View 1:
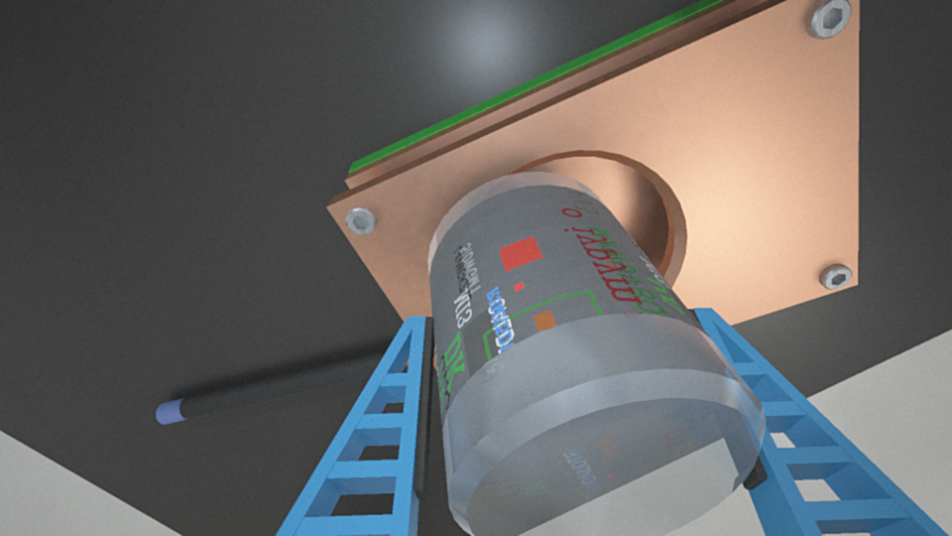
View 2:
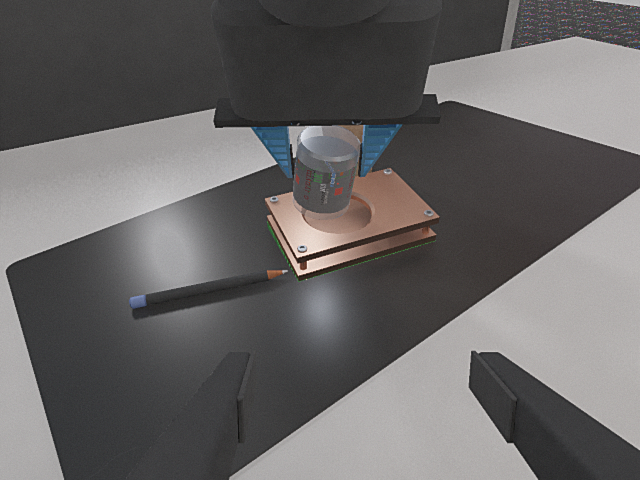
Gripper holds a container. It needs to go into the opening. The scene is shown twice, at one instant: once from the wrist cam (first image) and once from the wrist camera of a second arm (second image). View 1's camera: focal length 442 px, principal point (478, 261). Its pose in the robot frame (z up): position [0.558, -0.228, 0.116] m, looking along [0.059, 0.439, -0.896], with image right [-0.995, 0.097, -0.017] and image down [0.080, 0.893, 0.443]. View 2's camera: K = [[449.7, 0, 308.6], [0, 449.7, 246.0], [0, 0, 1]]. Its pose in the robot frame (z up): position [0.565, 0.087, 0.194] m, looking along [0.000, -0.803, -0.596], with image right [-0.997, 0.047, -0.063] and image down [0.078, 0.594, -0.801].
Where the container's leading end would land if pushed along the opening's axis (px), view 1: (519, 246)
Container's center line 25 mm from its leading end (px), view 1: (553, 337)
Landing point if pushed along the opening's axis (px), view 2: (320, 206)
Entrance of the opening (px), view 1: (572, 261)
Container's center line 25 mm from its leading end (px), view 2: (324, 174)
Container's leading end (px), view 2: (320, 202)
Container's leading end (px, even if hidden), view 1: (520, 254)

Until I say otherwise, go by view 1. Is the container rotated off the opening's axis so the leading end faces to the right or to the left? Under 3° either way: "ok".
Left
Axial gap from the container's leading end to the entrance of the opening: 0.004 m

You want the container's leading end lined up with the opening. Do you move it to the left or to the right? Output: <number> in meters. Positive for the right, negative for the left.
0.010

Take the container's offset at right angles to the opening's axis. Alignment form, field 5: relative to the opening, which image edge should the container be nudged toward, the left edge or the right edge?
Right edge
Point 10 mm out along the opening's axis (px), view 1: (581, 286)
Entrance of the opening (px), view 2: (337, 210)
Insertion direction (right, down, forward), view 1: [-0.02, -0.51, 0.86]

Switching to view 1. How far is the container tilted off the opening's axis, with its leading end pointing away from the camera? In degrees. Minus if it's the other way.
-7
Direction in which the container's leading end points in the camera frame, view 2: [-0.09, 0.69, 0.72]

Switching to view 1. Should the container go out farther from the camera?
Yes
